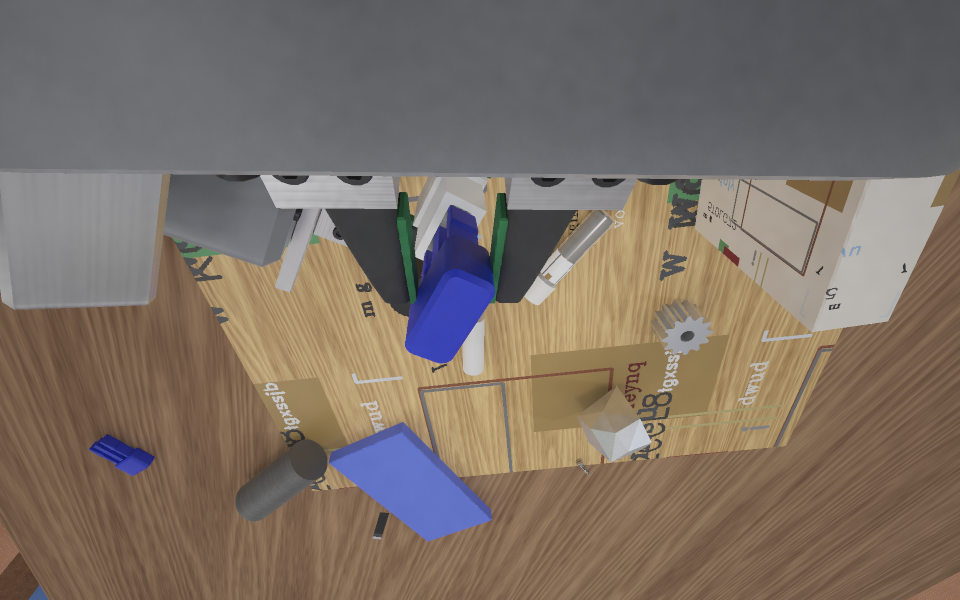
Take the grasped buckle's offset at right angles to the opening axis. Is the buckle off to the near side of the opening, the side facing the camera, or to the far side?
near
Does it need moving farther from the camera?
Yes.
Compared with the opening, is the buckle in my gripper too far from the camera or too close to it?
It's too close to the camera.
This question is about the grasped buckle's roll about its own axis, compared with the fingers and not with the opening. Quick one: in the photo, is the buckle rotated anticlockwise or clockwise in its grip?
It's rotated clockwise in its grip.
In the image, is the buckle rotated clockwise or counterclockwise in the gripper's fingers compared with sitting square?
clockwise
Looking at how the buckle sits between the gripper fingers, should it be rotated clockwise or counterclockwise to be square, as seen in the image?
Counterclockwise
